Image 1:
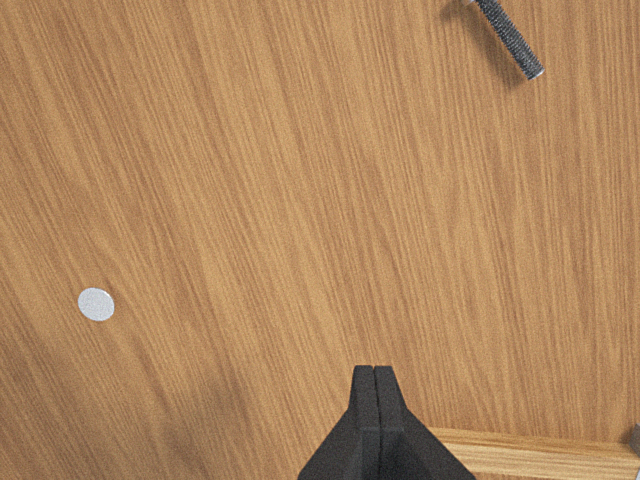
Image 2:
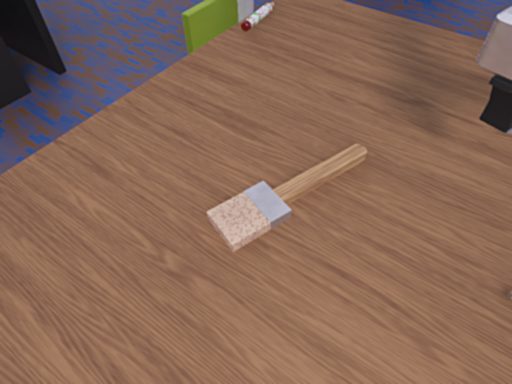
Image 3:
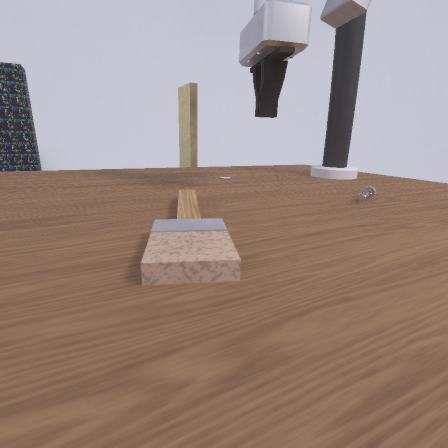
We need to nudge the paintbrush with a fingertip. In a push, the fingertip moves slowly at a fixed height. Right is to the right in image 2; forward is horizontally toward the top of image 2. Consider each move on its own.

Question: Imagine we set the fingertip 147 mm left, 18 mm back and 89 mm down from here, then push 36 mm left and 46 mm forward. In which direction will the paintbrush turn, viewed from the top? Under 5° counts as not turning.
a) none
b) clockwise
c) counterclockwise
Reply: c

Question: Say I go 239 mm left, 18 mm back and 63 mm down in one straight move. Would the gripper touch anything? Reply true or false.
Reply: false

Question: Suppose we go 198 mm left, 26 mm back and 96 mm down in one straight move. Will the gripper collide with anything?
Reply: Yes

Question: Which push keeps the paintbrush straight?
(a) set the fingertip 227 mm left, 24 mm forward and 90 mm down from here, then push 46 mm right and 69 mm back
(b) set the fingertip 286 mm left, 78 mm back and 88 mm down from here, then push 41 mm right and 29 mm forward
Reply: (b)

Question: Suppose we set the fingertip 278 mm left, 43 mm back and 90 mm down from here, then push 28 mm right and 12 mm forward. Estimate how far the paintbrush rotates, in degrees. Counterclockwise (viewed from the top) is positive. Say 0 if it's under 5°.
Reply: 0

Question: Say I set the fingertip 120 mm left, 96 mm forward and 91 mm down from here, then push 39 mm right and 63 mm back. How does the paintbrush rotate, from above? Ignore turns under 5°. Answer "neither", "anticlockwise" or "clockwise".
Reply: clockwise

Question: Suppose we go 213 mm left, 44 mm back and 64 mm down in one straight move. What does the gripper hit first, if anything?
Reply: Nothing

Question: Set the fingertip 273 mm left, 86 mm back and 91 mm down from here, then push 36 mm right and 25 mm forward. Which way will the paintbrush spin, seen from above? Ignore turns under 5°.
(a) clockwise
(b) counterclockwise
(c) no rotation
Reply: c

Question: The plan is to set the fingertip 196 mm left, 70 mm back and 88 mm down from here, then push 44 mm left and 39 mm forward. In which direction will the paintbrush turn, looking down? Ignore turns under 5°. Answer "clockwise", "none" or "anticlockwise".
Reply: clockwise

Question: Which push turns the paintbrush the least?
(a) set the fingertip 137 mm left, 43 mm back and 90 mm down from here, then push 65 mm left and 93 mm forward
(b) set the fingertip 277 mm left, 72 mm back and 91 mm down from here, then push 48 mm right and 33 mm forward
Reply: (b)

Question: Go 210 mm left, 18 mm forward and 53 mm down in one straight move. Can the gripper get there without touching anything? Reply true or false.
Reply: true

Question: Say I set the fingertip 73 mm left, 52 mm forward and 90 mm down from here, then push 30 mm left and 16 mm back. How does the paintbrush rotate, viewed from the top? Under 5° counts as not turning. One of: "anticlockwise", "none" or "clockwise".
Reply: none
